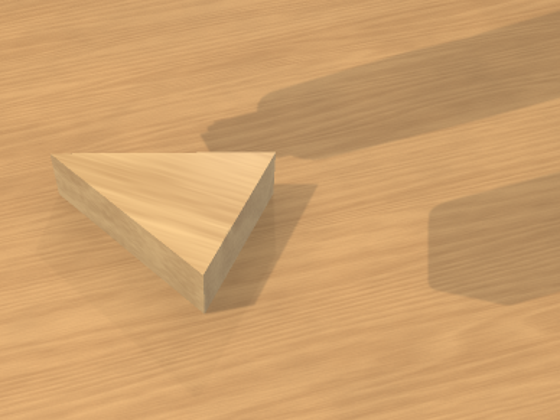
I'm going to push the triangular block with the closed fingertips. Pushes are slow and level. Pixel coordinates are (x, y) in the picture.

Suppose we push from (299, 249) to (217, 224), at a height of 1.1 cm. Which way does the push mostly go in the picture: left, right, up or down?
left

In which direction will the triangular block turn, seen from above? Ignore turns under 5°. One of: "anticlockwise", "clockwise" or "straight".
straight
